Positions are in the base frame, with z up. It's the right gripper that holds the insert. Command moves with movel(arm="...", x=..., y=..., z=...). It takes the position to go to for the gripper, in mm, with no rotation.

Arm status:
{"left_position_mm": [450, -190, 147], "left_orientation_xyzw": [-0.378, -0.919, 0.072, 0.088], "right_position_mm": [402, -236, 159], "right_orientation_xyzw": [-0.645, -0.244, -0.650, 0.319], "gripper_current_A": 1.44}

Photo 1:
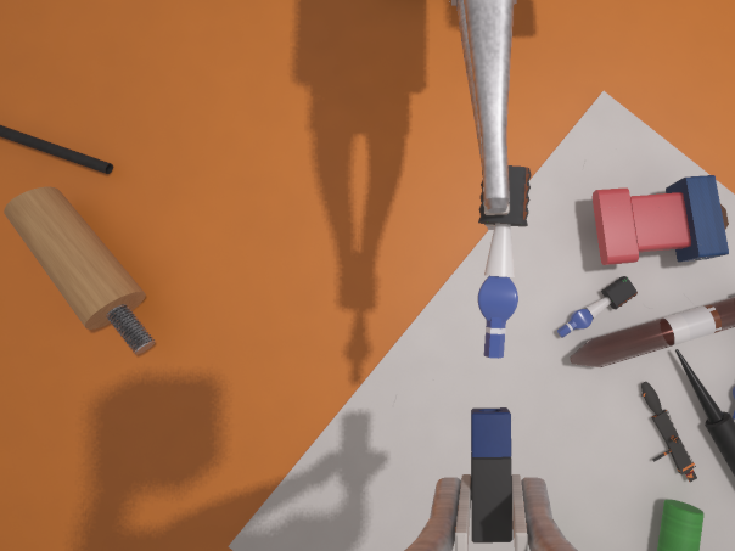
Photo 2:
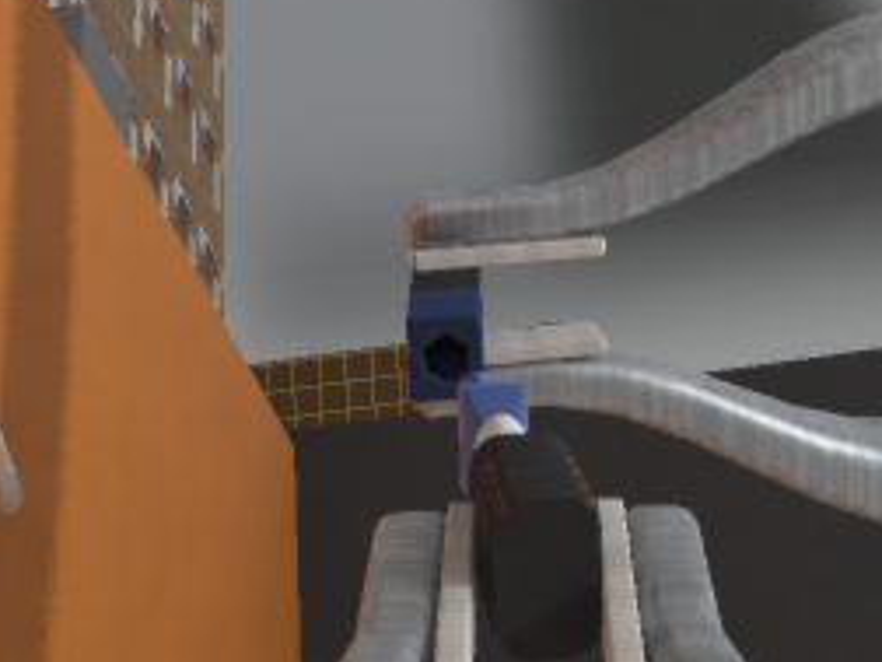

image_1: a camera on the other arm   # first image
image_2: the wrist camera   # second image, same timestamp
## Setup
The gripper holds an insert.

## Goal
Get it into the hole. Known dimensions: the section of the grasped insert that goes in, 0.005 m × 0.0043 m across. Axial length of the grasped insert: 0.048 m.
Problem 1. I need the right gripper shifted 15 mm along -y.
movel(arm="right", x=402, y=-251, z=159)
